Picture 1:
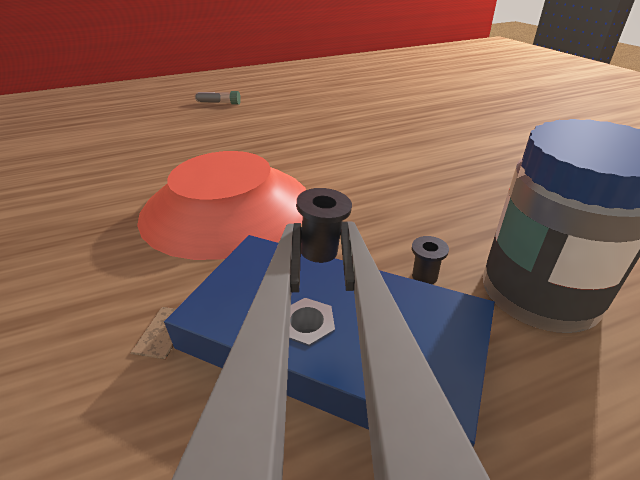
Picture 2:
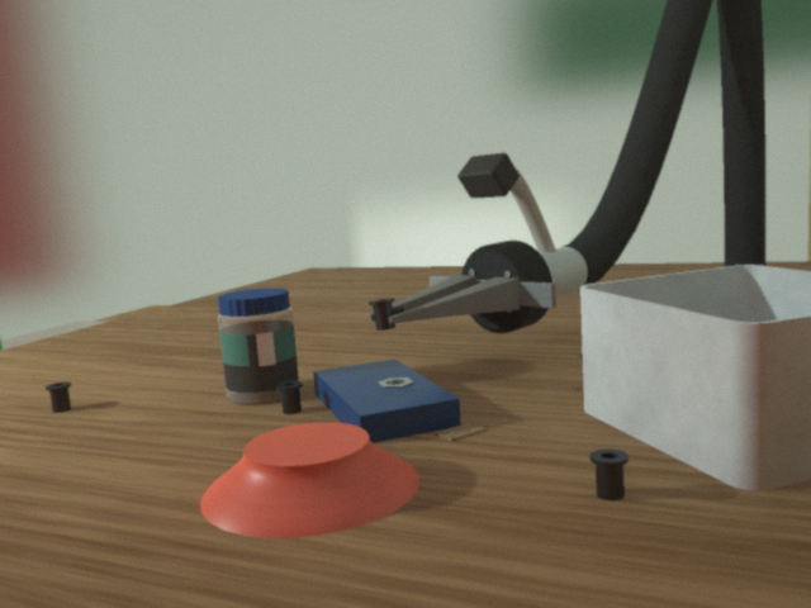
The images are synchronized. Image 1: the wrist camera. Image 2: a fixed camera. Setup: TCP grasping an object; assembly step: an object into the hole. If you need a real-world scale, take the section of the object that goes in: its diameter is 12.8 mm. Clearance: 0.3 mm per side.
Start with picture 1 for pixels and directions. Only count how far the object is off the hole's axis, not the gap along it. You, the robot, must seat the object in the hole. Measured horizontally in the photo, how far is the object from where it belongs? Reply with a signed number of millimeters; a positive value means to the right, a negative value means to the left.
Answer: +6 mm
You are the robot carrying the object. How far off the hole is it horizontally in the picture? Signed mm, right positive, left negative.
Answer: +6 mm
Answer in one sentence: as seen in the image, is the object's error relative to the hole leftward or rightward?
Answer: Its error is rightward.
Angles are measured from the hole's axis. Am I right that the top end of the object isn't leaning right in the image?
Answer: No
